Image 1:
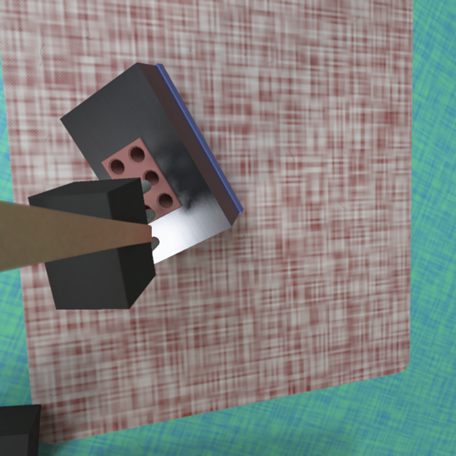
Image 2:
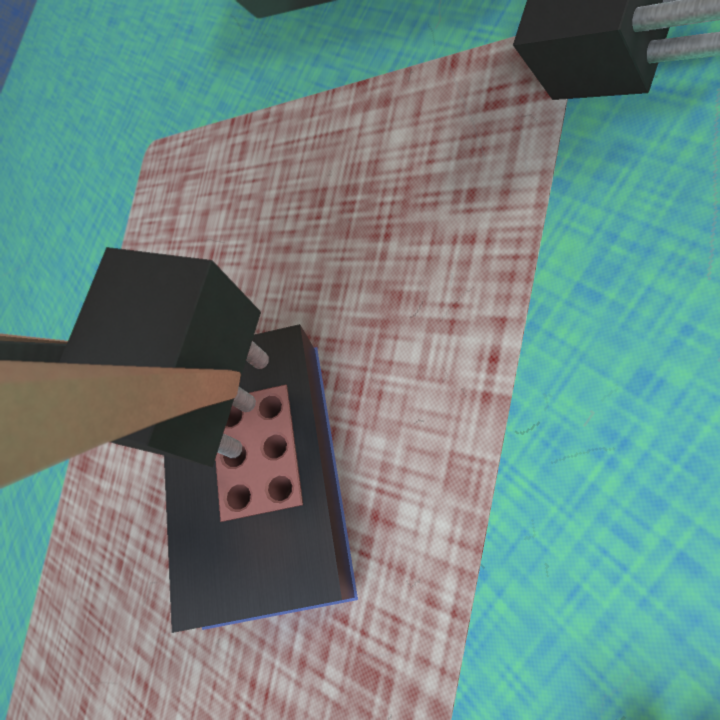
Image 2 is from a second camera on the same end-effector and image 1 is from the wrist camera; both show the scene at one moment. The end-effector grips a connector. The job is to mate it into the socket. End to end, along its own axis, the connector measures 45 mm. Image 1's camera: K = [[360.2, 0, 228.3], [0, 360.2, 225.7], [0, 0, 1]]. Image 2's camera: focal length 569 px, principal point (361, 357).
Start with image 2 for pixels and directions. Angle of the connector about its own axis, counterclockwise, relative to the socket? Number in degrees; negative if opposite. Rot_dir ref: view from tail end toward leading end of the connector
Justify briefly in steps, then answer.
Across its leading end, its midline runs from (211, 450) to (242, 351)
Matched to the socket, that would run from (231, 449) to (222, 352)
So it's rolled about 24° clockwise
=> -24

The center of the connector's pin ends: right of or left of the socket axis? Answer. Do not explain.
left

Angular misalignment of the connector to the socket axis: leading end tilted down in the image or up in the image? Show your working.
Leading end at (227, 399)
30 mm back along its center line: (166, 363)
If it were straight, that would be at (176, 358)
The difference has a component of 3.5 px down in the image
At about 4.39 px/mm, that's 3.5 / 4.39 = 0.8 mm
Its tail end leans asin(0.8 / 30) = 2° that way, so its leading end points up in the image
=> up

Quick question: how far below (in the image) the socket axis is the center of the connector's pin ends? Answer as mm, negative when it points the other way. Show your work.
Leading end at (227, 399), socket at (254, 450)
Gap along the axis ≈ 17.9 mm
Pushed straight in, it lands at (249, 417)
Its miss has a component of 33.3 px up in the image
Scale that way ≈ 3.4 px/mm
Offset = 33.3 / 3.4 = 9.8 mm
=> -9.8

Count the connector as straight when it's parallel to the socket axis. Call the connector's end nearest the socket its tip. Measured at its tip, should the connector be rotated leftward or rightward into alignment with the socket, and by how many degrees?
Leftward, 4°

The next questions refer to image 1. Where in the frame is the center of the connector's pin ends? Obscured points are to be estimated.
(136, 215)

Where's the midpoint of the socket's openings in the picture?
(141, 184)

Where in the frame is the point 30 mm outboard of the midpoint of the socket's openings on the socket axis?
(107, 203)

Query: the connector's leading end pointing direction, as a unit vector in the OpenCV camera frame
[0.14, -0.30, 0.94]

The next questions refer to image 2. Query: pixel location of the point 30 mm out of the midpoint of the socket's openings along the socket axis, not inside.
(214, 423)

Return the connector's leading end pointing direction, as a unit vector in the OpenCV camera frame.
[0.22, 0.33, 0.92]

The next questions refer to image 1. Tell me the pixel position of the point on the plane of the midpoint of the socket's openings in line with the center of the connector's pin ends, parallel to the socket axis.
(153, 202)
